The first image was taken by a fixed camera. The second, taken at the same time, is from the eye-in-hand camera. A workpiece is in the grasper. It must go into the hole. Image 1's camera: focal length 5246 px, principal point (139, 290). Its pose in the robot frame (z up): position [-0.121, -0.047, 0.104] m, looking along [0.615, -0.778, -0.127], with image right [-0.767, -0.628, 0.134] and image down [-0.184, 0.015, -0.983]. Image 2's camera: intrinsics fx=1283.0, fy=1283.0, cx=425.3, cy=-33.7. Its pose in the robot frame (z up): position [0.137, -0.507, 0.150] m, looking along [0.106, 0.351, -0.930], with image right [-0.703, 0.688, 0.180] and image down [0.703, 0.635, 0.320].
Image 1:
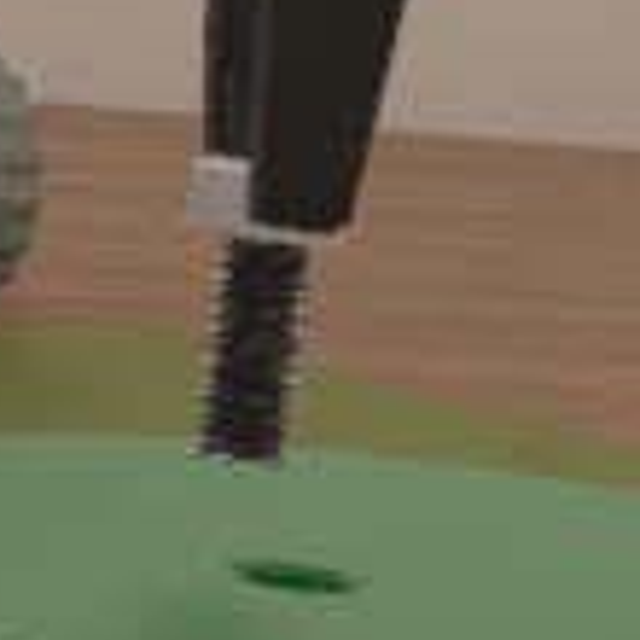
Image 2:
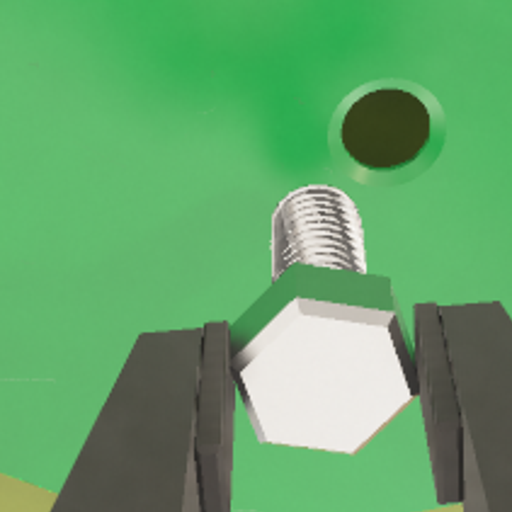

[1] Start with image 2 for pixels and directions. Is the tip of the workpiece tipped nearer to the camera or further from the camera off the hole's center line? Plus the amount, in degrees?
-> 1° further
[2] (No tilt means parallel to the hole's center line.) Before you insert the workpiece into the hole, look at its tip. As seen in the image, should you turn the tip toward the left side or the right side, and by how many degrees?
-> The left side, 4 degrees
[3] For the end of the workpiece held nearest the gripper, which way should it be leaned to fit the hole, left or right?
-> right
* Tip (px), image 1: (239, 459)
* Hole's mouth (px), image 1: (295, 577)
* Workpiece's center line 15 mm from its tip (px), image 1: (259, 306)
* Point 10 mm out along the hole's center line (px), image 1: (309, 474)
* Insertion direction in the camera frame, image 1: [-0.13, 0.98, 0.13]
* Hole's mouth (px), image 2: (387, 133)
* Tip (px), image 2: (316, 221)
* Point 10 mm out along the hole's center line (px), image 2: (401, 173)
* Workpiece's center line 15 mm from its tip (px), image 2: (321, 297)
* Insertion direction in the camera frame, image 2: [-0.18, -0.32, 0.93]
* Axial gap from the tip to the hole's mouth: 9.1 mm
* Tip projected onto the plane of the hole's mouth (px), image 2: (308, 182)
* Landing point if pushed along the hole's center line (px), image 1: (226, 551)
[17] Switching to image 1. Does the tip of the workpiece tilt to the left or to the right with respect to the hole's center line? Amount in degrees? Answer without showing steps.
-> 1° right
